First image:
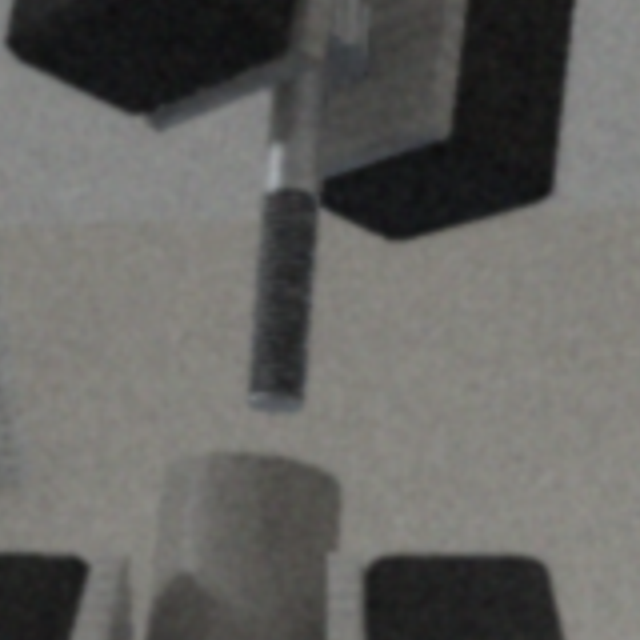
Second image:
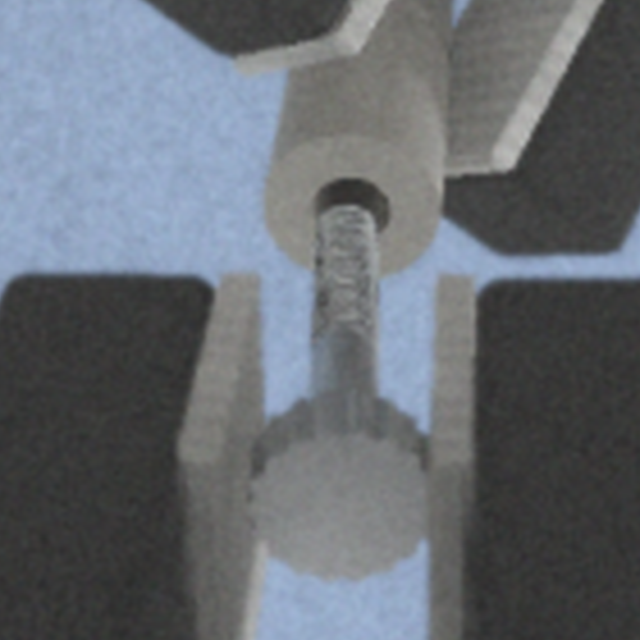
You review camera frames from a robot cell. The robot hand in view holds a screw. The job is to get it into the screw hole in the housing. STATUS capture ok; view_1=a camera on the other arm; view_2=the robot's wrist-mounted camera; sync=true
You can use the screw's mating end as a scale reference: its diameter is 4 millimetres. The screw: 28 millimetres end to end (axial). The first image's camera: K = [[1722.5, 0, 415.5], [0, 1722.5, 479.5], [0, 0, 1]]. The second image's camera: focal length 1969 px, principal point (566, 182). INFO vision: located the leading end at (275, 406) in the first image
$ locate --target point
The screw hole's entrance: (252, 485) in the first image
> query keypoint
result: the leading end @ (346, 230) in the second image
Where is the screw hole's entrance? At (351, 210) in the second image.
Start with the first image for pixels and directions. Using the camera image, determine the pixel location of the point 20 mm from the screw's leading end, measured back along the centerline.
(297, 122)
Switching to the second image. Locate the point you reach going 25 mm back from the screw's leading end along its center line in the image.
(343, 473)
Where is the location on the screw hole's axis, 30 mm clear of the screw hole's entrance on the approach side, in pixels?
(308, 533)
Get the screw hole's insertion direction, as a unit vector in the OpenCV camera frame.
[-0.02, -0.55, 0.83]
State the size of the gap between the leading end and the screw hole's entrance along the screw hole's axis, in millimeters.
5 mm
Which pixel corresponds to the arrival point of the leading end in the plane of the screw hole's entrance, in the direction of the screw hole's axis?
(352, 186)
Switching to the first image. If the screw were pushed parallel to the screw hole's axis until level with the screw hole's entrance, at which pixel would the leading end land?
(270, 478)
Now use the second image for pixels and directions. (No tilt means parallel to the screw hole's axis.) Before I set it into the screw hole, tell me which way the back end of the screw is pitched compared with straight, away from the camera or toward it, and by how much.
Toward the camera by 6°
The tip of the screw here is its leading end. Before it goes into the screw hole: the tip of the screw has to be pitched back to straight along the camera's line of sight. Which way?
Toward the lens
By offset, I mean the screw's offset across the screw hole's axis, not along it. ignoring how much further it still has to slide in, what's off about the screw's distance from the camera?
it's too close
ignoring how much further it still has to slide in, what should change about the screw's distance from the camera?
make it farther
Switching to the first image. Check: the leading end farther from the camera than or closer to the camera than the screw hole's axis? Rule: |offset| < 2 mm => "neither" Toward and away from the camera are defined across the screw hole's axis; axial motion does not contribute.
neither
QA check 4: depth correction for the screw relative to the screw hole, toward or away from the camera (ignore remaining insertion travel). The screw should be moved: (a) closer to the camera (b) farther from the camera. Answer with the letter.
b
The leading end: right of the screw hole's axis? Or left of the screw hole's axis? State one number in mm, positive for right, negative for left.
+1
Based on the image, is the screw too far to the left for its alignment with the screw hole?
No
